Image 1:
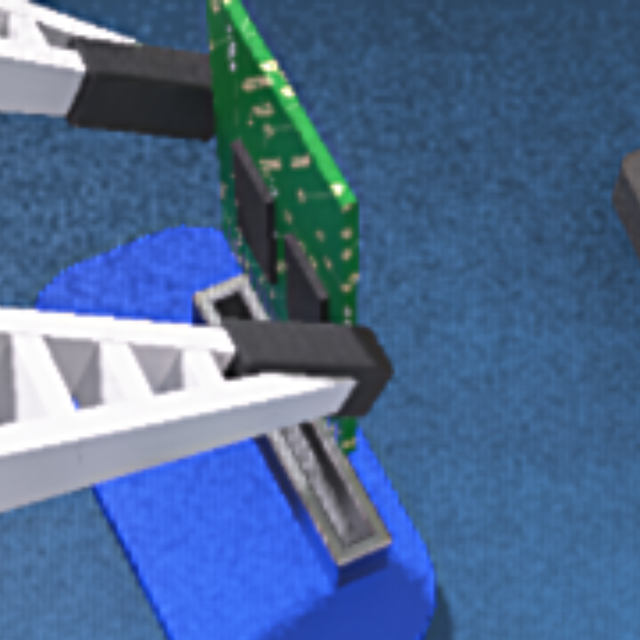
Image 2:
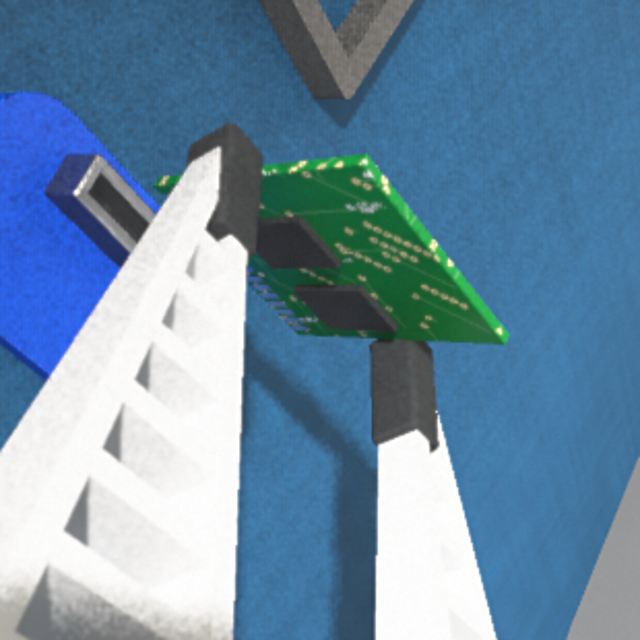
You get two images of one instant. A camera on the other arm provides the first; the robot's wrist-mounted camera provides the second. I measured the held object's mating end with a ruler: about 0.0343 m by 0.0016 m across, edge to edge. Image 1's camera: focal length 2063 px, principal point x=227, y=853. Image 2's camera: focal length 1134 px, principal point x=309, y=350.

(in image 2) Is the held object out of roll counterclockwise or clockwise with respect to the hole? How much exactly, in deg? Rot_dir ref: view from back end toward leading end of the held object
clockwise, 3°
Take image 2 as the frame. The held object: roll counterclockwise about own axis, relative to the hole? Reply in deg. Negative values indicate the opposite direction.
-3
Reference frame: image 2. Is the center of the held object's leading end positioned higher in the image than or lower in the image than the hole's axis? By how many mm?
higher, 0.4 mm
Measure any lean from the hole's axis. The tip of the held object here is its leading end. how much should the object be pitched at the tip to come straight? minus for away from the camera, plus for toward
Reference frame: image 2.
+7°
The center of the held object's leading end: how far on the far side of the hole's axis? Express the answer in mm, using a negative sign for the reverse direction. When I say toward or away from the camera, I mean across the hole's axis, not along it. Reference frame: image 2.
-1.4
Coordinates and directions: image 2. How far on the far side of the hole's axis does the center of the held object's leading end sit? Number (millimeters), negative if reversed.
-1.4
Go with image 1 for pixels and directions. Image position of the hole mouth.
x=291, y=413
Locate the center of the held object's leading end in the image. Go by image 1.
x=288, y=341
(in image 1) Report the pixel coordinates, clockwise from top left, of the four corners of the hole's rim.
x=212, y=299, x=239, y=288, x=372, y=532, x=345, y=544
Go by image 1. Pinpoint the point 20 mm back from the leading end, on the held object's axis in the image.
x=283, y=217
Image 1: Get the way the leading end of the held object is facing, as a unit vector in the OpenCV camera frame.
[0.05, 0.43, 0.90]
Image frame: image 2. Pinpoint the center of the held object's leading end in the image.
x=231, y=260
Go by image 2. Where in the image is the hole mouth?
x=168, y=257
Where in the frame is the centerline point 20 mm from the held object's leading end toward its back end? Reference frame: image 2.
x=331, y=258
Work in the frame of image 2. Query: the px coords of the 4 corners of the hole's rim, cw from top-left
x=102, y=172, x=235, y=313, x=226, y=331, x=90, y=192
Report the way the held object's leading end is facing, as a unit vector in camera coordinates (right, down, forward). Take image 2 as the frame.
[-0.70, -0.04, 0.71]
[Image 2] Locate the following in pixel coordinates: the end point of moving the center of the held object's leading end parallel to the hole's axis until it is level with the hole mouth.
x=162, y=254
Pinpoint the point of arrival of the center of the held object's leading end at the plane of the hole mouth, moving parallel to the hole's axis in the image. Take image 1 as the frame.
x=283, y=405
